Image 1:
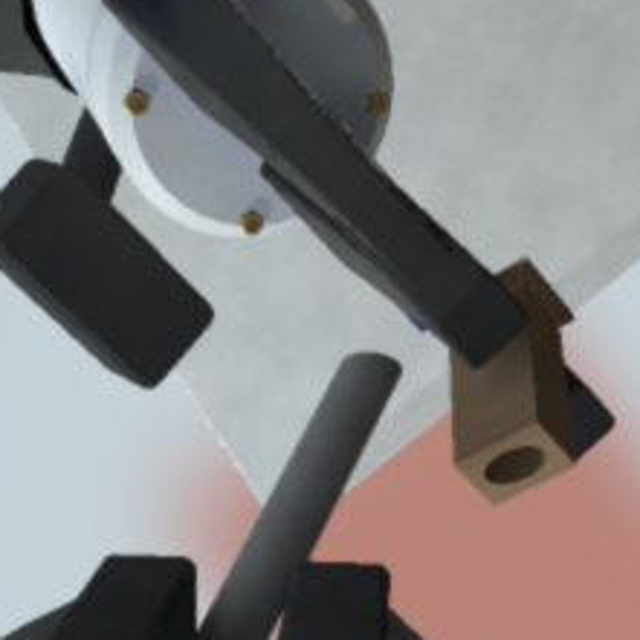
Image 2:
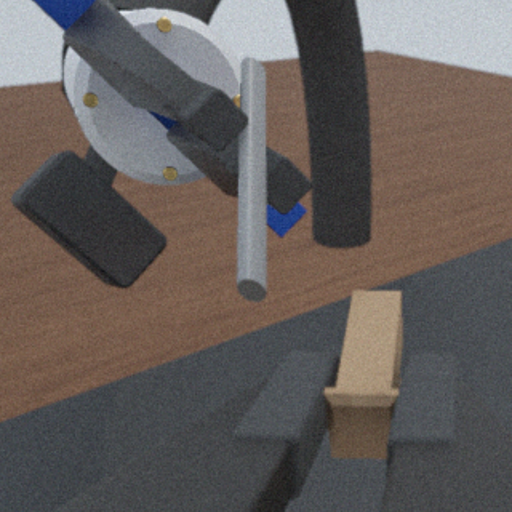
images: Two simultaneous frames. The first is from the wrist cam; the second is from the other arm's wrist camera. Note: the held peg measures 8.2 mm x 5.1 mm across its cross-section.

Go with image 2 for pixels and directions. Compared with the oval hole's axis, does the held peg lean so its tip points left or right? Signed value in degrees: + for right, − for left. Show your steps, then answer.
Tip at [251, 290]
50 mm back along its center line: [253, 105]
If it were straight, that would be at [292, 165]
The difference has a component of 47.7 px left
At about 4.47 px/mm, that's 47.7 / 4.47 = 10.7 mm
Its tail end leans asin(10.7 / 50) = 12° that way, so its tip points right
So: 12
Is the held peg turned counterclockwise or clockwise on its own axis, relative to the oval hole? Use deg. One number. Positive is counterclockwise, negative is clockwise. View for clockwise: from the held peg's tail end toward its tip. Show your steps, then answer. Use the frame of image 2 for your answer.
Across its tip, its midline runs from [239, 293] to [264, 288]
Matched to the oval hole, that would run from [238, 291] to [265, 289]
So it's rolled about 11° clockwise
So: -11
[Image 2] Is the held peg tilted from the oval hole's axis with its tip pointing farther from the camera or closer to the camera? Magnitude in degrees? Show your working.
Tip at [251, 290]
50 mm back along its center line: [253, 105]
If it were straight, that would be at [292, 165]
The difference has a component of 55.2 px closer to the camera
At about 3.92 px/mm, that's 55.2 / 3.92 = 14.1 mm
Its tail end leans asin(14.1 / 50) = 16° that way, so its tip points farther from the camera
So: Farther, 16 degrees
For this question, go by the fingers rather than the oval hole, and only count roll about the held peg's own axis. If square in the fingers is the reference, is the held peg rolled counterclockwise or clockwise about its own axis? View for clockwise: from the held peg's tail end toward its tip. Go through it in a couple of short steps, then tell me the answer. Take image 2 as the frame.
Across its tip, its midline runs from [239, 293] to [264, 288]
Square in the fingers, that would run from [242, 296] to [261, 285]
So it's rolled about 27° counterclockwise
So: Counterclockwise
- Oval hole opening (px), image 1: [514, 465]
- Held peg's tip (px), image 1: [371, 368]
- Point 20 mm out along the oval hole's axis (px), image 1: [524, 588]
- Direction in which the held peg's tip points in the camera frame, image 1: [0.35, -0.74, 0.57]
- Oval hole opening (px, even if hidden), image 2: [378, 316]
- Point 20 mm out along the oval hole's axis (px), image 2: [386, 257]
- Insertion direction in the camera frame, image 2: [-0.03, 0.65, -0.76]
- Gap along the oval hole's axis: 2.5 mm
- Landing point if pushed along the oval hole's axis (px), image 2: [249, 298]
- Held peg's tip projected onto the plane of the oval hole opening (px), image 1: [371, 354]
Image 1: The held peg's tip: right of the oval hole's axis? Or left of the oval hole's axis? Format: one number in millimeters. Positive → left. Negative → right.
16.5
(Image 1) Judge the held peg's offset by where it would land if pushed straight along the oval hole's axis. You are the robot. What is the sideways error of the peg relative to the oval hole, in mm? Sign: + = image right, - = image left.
-16.5 mm
